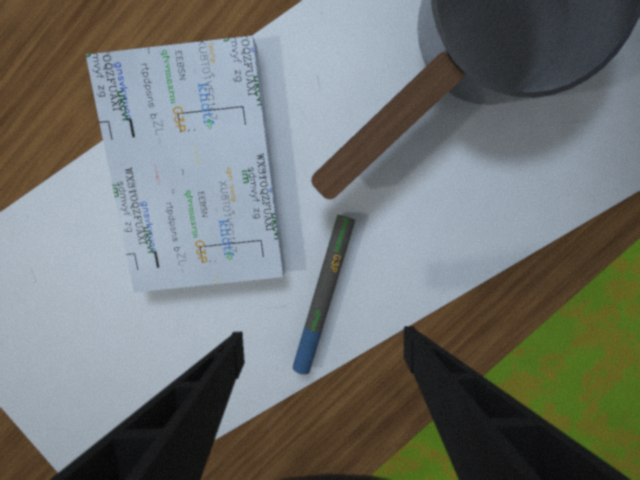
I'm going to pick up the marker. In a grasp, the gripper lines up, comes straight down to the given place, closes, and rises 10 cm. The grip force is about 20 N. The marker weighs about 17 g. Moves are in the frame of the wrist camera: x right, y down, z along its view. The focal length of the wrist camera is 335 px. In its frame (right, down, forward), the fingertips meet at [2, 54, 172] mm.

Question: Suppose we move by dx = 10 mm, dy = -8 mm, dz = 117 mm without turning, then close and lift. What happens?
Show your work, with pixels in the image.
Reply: Open fingertips: [285, 294] and [380, 291]
Their height above the table: 4 mm
Way in: clear.
The fingers overlap it by 12 mm from their tips.
Width at the pads: 20 mm
Once gripped, the pads press on it head-on.
Weight: about 17 g
Center of mass: [322, 296], 2 mm horizontally from the middle of where it's gripped
The pads can hold that.
Answer: It's held firmly, and lifts cleanly.

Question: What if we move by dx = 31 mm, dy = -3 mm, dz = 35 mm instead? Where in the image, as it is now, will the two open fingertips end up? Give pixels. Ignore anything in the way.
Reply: [306, 324] and [438, 320]

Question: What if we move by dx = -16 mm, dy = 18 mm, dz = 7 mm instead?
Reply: [217, 376] and [370, 371]

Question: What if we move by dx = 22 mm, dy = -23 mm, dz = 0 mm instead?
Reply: [286, 302] and [445, 297]

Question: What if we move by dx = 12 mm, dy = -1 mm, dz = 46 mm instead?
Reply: [277, 322] and [403, 319]
